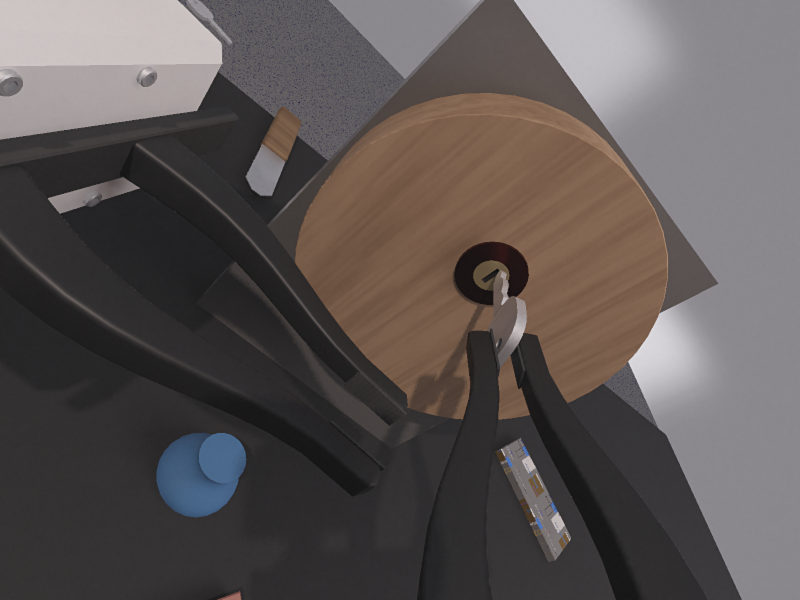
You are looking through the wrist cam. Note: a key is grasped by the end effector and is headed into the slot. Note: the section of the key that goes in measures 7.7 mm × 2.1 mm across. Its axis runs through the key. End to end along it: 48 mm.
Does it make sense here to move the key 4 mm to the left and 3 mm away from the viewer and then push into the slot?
No. Swing the key's rear end 3.1° away from the viewer, pivoting on its leading end. Roll it 22.4° clockwise, as seen from its rear end. Then make that move, and push it straight in.

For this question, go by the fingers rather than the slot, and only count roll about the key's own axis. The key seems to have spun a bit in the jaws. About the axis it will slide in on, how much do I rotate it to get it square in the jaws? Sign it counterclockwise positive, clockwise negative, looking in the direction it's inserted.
21.1°

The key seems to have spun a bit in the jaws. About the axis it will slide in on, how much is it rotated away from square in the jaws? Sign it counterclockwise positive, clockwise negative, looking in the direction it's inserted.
-21.1°

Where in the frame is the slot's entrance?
(491, 275)

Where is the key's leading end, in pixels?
(500, 273)

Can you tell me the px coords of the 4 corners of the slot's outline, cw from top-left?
(481, 279), (497, 268), (501, 272), (484, 283)

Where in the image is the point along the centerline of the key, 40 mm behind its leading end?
(502, 338)

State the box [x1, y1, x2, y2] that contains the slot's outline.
[481, 268, 501, 283]

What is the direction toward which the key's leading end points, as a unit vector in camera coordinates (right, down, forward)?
[0.16, -0.54, 0.83]

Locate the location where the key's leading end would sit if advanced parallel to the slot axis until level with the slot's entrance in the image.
(500, 269)
